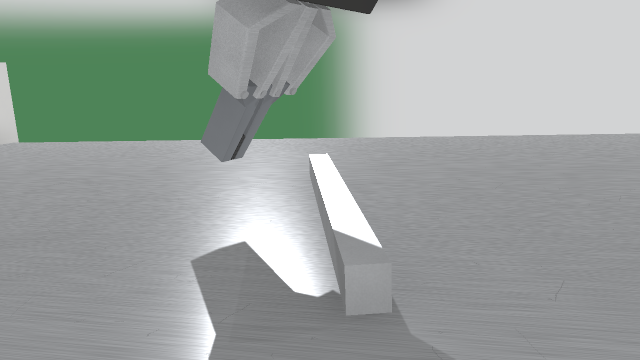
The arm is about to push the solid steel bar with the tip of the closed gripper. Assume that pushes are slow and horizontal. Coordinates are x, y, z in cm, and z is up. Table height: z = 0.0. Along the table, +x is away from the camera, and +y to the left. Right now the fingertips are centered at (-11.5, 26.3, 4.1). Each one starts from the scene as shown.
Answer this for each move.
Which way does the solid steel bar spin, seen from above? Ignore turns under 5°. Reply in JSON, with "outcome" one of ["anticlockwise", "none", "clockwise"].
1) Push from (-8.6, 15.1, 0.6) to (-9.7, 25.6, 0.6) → {"outcome": "anticlockwise"}
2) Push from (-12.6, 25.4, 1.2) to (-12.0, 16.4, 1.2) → {"outcome": "clockwise"}
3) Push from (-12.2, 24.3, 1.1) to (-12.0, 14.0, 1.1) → {"outcome": "clockwise"}
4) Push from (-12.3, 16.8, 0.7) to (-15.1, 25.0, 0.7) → {"outcome": "clockwise"}
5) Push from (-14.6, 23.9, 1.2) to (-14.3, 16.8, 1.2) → {"outcome": "anticlockwise"}
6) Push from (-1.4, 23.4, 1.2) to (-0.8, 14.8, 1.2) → {"outcome": "clockwise"}
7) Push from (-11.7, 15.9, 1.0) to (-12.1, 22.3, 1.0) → {"outcome": "anticlockwise"}
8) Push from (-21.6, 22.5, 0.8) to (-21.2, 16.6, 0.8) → {"outcome": "anticlockwise"}
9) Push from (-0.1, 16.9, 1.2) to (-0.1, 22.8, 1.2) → {"outcome": "anticlockwise"}
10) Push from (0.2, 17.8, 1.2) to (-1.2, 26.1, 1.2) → {"outcome": "anticlockwise"}
